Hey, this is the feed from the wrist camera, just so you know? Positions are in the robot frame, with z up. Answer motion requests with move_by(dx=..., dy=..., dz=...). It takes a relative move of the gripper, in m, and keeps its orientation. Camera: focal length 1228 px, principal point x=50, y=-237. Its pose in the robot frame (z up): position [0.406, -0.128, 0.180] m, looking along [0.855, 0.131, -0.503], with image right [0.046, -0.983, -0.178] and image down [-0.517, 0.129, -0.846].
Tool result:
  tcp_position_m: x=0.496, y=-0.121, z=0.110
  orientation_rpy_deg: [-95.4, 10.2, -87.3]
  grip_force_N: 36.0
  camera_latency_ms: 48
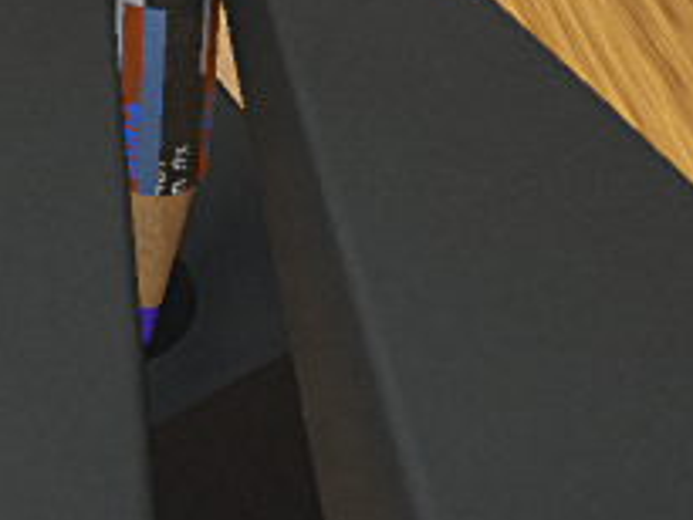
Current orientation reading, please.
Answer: [-95.4, 10.2, -87.3]
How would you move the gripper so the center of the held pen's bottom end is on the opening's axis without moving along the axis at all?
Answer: move_by(dx=0.005, dy=0.002, dz=0.000)
